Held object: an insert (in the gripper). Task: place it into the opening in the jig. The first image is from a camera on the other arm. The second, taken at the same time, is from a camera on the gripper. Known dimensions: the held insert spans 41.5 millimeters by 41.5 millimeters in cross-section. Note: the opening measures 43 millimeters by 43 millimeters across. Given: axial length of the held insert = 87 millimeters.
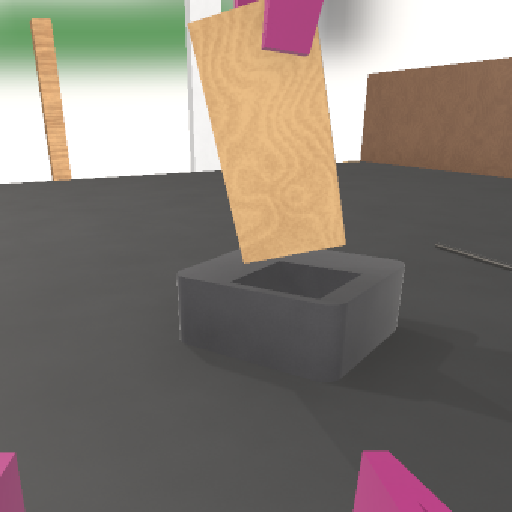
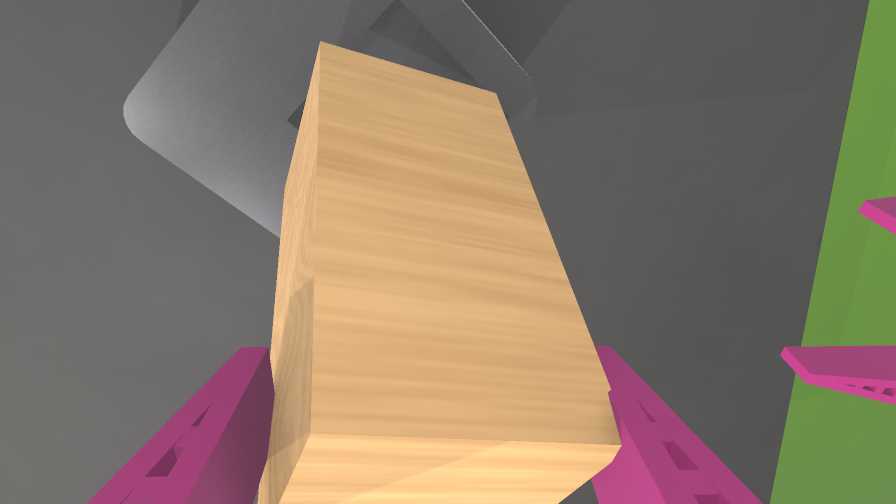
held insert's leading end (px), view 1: (295, 237)
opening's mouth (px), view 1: (297, 277)
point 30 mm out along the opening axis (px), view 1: (300, 208)
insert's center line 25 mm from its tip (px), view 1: (285, 179)
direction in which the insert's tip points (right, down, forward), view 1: [0.25, 0.84, 0.49]
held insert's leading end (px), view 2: (385, 143)
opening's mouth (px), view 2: (400, 118)
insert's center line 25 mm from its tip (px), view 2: (393, 211)
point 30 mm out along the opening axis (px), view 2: (404, 162)
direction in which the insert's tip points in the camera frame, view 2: [-0.15, -0.72, 0.68]
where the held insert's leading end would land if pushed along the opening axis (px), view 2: (385, 119)
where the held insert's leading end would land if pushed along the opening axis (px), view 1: (293, 275)
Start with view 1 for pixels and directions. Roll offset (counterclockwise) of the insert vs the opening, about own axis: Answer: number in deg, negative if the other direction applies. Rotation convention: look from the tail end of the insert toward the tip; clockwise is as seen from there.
26
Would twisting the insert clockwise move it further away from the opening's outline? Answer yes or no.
No
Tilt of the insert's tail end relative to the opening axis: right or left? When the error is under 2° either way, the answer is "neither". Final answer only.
left
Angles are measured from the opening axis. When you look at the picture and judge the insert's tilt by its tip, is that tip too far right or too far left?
The tip is too far right.
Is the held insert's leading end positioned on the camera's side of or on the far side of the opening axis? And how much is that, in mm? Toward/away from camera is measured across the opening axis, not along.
4 mm to the far side
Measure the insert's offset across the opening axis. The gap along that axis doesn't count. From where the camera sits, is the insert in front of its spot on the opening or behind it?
behind
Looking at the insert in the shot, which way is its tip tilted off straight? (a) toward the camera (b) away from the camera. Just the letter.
b
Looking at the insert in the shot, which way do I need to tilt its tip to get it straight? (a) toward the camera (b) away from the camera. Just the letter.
a
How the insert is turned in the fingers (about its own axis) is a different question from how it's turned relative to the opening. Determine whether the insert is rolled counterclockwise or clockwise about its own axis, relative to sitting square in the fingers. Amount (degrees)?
20° clockwise
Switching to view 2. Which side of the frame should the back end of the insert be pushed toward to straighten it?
Left
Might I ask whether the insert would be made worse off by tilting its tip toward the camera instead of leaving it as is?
Yes
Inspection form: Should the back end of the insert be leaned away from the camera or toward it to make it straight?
The back end should be leaned 14° toward the camera.
